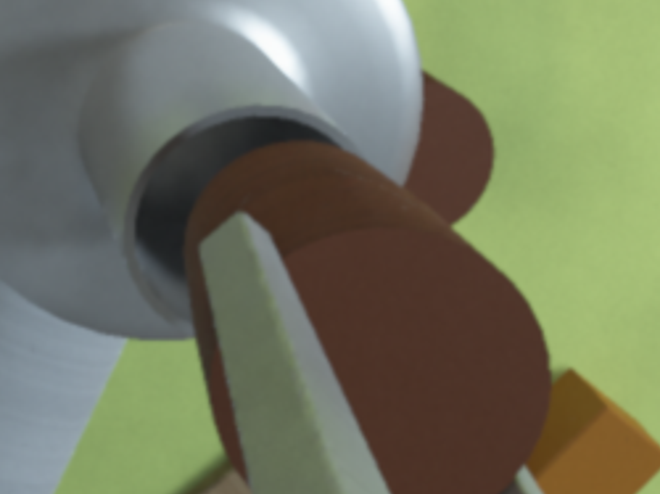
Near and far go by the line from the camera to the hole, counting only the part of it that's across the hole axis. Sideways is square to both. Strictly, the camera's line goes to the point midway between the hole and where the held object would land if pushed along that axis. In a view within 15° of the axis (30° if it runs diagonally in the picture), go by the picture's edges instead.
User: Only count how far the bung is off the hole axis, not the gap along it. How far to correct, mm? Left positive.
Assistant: 3 mm

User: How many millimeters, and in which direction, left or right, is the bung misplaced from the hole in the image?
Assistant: 3 mm, right

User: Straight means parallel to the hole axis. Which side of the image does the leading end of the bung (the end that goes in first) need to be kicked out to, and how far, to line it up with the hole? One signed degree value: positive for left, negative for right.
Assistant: 2°

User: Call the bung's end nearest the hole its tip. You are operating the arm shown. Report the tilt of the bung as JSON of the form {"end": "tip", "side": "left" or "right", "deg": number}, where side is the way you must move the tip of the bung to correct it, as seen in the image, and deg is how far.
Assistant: {"end": "tip", "side": "left", "deg": 2}

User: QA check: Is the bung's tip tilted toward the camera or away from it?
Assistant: The tip is tilted 6° away from the camera.

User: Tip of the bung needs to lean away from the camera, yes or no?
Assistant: No
